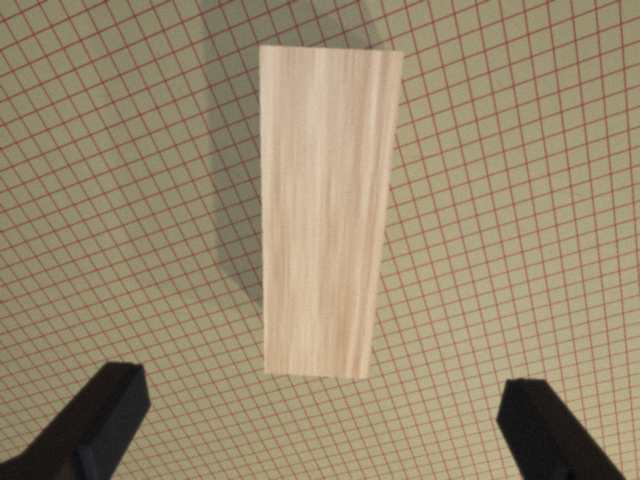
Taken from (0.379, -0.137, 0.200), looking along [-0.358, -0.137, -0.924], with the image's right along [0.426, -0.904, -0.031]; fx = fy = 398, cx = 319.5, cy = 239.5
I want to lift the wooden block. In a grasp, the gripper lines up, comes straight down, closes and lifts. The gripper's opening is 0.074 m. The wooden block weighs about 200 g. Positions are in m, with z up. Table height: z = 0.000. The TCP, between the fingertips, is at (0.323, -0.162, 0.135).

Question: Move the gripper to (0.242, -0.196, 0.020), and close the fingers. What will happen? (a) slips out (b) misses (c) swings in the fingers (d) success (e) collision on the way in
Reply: b

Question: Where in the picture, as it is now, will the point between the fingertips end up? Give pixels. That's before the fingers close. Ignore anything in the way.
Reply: (322, 363)

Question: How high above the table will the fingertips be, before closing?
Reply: 0.020 m

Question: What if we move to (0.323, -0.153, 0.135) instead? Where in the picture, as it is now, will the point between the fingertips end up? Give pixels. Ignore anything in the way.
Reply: (286, 377)

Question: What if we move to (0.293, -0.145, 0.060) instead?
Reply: (259, 293)
